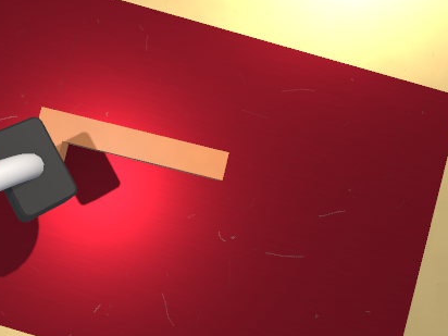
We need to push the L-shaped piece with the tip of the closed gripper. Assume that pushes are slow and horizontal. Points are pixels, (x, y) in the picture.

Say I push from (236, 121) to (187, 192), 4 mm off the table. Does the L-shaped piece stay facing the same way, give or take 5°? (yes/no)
no
